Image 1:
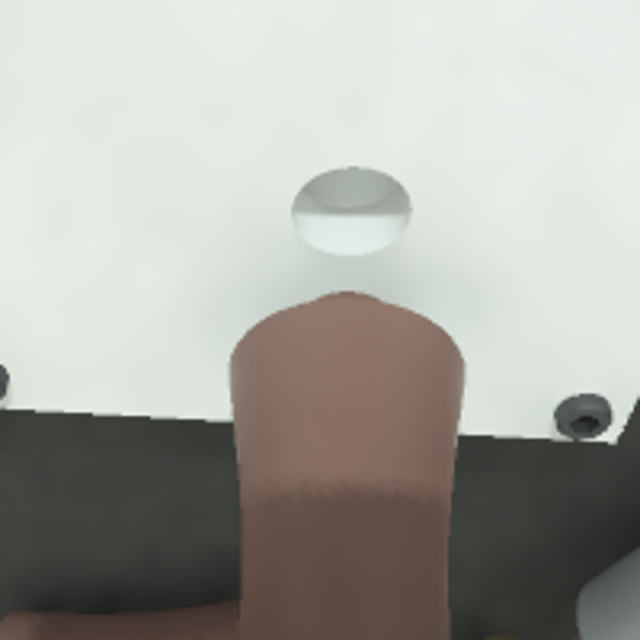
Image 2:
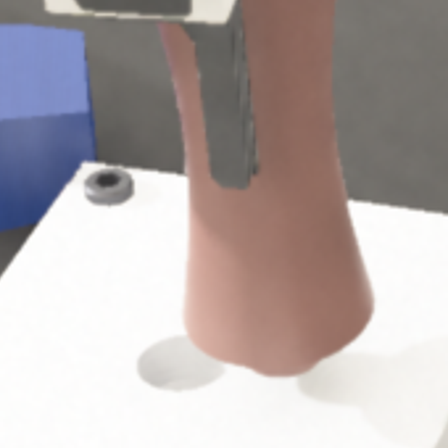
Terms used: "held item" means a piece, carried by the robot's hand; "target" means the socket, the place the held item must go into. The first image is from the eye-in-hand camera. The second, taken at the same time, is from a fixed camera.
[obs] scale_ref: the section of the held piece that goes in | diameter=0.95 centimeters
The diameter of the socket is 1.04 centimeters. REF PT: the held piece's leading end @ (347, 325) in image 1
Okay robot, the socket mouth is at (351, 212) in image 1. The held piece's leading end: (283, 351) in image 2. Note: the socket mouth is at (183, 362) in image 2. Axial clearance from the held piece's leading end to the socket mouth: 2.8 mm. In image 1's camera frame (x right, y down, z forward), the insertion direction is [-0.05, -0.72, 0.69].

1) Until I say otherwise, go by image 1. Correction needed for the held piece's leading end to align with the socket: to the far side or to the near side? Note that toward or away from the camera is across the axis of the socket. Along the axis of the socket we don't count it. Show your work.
Image 1: tip at (347, 325), socket at (351, 212)
Image 2: tip at (283, 351), socket at (183, 362)
Let g be the gap along the axis, d the offset away from image 1's camera, and s the offset to the right in image 1
s ≈ -0.9 mm
In image 1 it looks 10.2 mm out along the axis: 0.69 g + 0.73 d = 10.2
In image 2 it looks -0.1 mm out along the axis: 0.8 g - 0.16 d + 0.58 s = -0.1
Solving: g = 2.8 mm, d = 11.3 mm
Final answer: near side
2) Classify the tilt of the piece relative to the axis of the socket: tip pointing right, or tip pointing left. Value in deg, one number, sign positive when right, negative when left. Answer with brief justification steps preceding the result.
Tip at (347, 325)
20 mm back along its center line: (345, 514)
If it were straight, that would be at (357, 514)
The difference has a component of 11.7 px left
At about 12.59 px/mm, that's 11.7 / 12.59 = 0.9 mm
Its back end leans asin(0.9 / 20) = 3° that way, so its tip points right
Final answer: +3
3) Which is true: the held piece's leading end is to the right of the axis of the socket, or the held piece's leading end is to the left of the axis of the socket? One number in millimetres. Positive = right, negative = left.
-0.9
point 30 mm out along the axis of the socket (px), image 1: (369, 513)
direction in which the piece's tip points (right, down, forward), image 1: [0.00, -0.72, 0.69]
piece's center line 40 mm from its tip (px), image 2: (250, 47)
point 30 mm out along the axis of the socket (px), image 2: (156, 133)
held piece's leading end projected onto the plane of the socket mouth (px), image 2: (285, 371)
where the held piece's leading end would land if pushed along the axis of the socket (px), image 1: (346, 302)
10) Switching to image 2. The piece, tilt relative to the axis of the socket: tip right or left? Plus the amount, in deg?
right, 1°
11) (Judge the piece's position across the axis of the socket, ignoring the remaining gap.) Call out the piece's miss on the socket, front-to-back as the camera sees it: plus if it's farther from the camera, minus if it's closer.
-3.6 mm
